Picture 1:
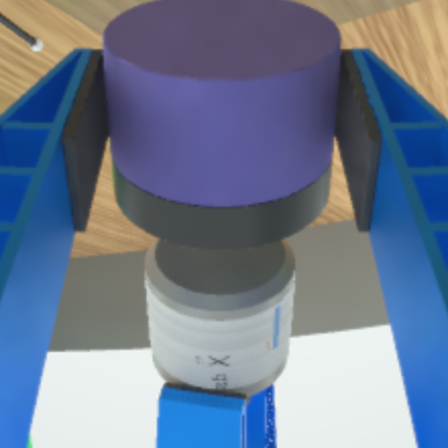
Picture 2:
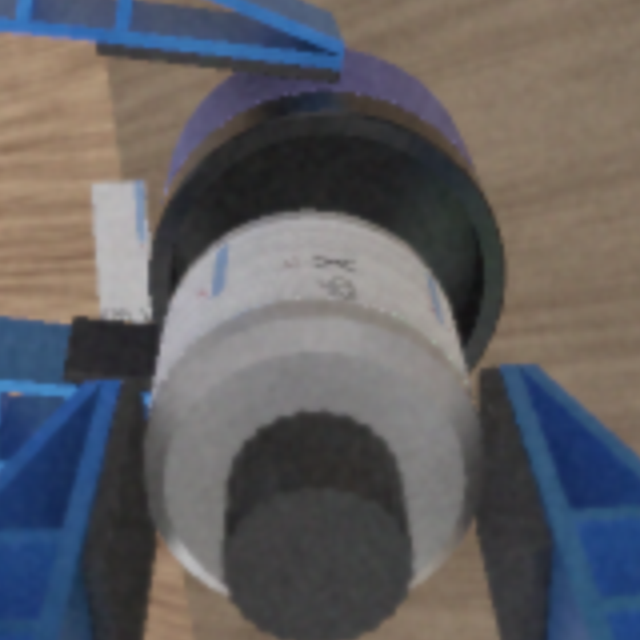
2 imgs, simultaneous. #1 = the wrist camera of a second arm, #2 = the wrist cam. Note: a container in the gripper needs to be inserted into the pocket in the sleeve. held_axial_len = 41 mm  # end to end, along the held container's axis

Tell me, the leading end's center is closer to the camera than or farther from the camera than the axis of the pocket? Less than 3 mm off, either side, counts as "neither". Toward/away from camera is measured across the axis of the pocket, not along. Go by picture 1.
neither
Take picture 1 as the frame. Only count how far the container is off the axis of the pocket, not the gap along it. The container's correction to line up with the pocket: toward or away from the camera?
Away
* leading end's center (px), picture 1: (220, 252)
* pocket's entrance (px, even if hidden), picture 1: (221, 184)
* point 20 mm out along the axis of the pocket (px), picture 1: (221, 269)
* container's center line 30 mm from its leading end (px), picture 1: (220, 360)
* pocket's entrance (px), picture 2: (327, 285)
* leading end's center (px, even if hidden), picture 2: (308, 339)
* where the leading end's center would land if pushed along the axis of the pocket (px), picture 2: (306, 285)
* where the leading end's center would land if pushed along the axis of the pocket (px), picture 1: (219, 191)
